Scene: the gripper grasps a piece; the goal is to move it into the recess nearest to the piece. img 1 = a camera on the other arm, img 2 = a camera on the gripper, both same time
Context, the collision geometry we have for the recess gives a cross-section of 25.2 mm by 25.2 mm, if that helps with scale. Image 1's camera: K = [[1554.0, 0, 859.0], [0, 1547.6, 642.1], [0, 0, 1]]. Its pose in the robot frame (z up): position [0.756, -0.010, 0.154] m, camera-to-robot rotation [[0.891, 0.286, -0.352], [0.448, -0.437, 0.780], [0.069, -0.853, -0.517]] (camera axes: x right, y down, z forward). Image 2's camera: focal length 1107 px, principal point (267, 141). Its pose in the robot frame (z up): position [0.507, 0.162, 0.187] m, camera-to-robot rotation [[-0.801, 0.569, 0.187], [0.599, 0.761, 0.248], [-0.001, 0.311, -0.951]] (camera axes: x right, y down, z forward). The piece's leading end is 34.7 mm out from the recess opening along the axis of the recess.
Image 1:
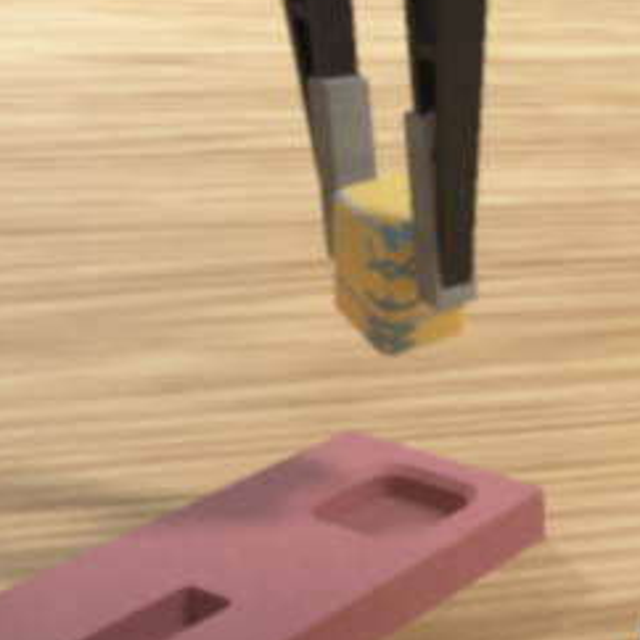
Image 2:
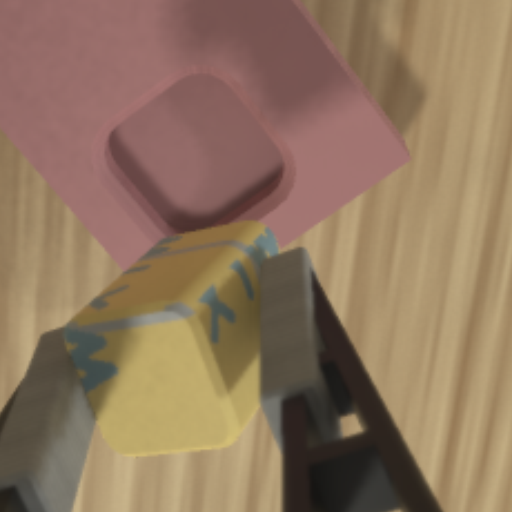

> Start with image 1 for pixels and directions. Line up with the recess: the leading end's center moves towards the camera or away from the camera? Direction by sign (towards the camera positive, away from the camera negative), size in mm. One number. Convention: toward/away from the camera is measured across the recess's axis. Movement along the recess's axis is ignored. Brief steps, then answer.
Image 1: leading end at (400, 317), recess at (390, 498)
Image 2: leading end at (232, 290), recess at (193, 164)
Let g be the gap along the axis, d the offset away from image 1's camera, and s the offset to the right in image 1
s ≈ 5.0 mm
In image 1 it looks 34.9 mm out along the axis: 0.9 g + 0.44 d = 34.9
In image 2 it looks 8.6 mm across the axis (right is positive): 1.0 d + 0.02 s = 8.6
Solving: g = 34.6 mm, d = 8.5 mm
Final answer: 8.5
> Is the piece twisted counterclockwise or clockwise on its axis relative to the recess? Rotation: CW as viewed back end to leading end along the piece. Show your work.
Across its leading end, its midline runs from (359, 330) to (439, 304)
Matched to the recess, that would run from (368, 338) to (430, 297)
So it's rolled about 17° clockwise
Final answer: Clockwise
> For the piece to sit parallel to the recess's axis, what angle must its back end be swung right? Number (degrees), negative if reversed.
-5
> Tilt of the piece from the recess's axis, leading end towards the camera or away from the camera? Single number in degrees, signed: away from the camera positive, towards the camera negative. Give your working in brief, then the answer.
If it were straight, the piece would be seen about 70° from end-on
It's seen about 50° from end-on
Its back end leans 70 - 50 = 20° towards the camera, so its leading end points away from the camera
Final answer: 20
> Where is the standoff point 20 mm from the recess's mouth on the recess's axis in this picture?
(381, 406)
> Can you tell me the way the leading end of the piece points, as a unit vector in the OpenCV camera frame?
[-0.25, 0.62, 0.74]
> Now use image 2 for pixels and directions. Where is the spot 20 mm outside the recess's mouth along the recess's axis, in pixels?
(185, 208)
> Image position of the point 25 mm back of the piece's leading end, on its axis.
(150, 380)
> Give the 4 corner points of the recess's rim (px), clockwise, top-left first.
(87, 150), (207, 62), (298, 178), (181, 260)
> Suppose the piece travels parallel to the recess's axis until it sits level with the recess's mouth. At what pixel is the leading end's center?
(238, 200)
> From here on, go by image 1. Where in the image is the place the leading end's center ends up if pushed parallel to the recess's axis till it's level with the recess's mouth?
(414, 479)
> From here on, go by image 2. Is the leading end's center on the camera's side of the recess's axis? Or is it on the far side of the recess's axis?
Far side
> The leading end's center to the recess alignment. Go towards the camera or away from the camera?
Towards
